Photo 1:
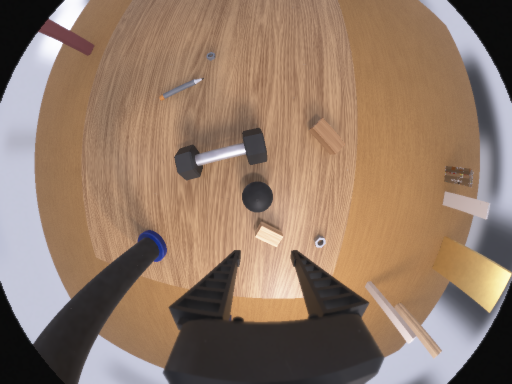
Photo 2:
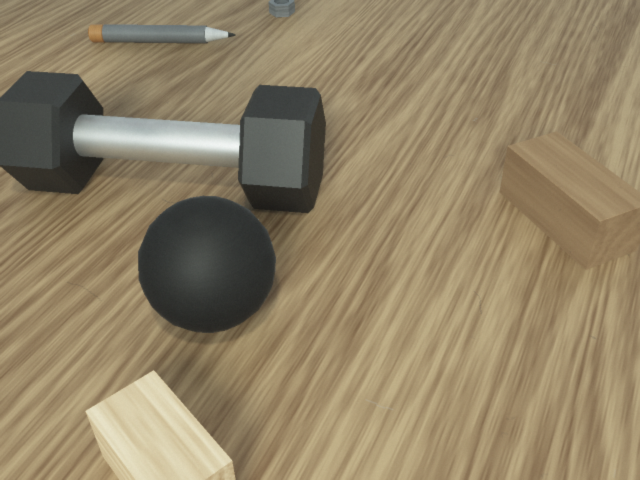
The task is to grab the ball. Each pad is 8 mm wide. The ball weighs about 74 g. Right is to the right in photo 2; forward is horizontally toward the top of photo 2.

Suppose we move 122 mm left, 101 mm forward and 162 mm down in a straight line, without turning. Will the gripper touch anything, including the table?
No.
